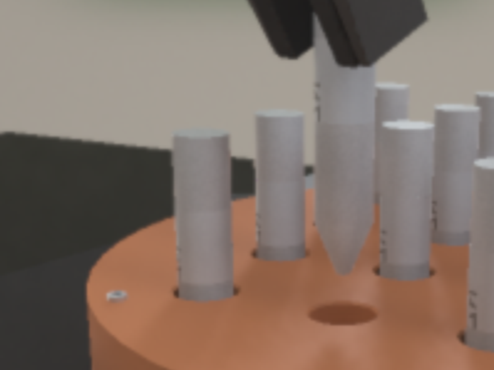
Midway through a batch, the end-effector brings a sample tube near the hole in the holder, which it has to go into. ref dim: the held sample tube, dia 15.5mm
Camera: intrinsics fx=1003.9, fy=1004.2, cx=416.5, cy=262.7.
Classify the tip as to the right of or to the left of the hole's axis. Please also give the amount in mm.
0.0 mm
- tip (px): (343, 272)
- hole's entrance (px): (343, 312)
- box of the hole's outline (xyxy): [309, 301, 376, 324]
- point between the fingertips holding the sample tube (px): (349, 37)
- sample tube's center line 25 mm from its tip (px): (344, 181)
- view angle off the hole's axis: 70°
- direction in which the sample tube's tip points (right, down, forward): [-0.03, 0.96, 0.29]
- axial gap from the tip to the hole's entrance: 11.3 mm
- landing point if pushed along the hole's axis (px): (343, 312)
